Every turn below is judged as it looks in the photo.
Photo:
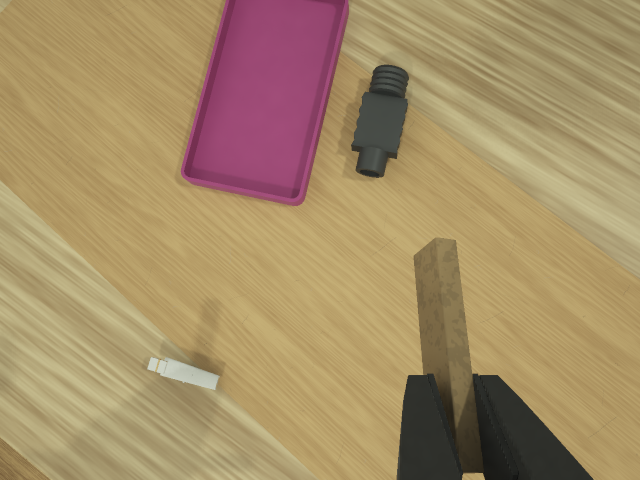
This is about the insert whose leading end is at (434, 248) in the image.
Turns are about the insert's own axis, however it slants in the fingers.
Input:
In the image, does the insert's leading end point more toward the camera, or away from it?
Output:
away
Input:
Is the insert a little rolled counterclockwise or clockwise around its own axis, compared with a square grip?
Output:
clockwise
